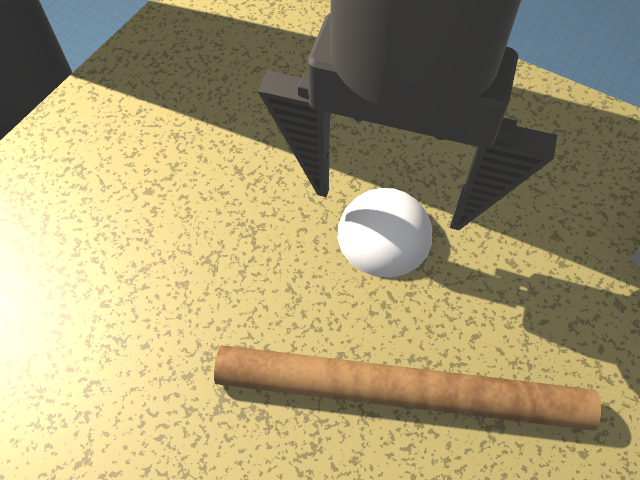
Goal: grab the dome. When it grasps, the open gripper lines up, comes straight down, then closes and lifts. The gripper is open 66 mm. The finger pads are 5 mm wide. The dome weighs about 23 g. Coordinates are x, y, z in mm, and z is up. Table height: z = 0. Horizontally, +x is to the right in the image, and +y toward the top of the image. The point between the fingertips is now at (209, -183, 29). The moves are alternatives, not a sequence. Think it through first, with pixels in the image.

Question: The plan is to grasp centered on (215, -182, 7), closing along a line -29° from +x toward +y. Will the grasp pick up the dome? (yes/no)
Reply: Open fingertips: (342, 204) and (450, 253)
Their height above the table: 7 mm
Way in: clear.
The fingers overlap it by 19 mm from their tips.
Width at the pads: 50 mm
Once gripped, the pads press on it about 15° from head-on.
Weight: about 23 g
Center of mass: (386, 226), 3 mm horizontally from the middle of where it's gripped
The pads can hold that.
Answer: yes

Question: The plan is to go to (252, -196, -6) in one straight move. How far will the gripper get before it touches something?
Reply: Path of the gripper's tip: (388, 209) to (459, 261)
Height above the table: 29 mm to -6 mm
After 18 mm, a finger hits the dome at (351, 211).
Answer: About 18 mm

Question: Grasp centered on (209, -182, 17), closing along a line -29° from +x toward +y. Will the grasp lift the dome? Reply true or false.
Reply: Open fingertips: (332, 194) and (442, 244)
Their height above the table: 17 mm
Way in: clear.
The fingers overlap it by 10 mm from their tips.
They meet a corner or a slope.
That's too steep for friction to hold.
Answer: false
